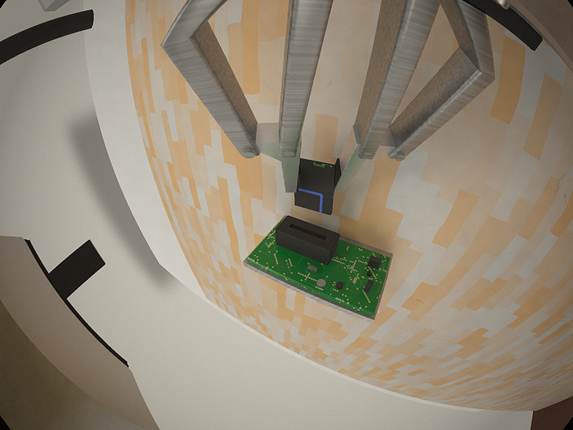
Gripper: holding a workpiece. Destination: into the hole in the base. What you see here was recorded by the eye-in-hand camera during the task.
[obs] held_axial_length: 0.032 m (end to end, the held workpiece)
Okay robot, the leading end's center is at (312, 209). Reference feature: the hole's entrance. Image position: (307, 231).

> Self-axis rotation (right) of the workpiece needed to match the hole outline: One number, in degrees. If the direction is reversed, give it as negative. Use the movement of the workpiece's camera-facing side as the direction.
-1.4
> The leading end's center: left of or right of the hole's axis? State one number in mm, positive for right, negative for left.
+2
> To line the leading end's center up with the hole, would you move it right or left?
Left
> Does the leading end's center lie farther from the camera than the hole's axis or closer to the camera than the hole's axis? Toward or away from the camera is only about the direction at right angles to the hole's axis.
Farther
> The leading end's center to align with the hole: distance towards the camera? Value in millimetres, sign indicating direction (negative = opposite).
+5
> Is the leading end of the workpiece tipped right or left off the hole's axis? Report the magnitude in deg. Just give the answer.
2.1° right
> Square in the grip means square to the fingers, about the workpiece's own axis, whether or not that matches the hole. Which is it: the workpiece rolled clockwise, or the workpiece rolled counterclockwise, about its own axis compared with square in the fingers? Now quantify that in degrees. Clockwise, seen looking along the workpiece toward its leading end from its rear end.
29.1° clockwise
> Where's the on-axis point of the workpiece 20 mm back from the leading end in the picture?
(313, 180)
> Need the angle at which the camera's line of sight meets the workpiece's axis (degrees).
53.4
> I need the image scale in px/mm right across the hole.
1.6
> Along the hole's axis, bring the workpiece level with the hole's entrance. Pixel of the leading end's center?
(311, 226)
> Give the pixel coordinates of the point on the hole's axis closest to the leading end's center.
(308, 214)
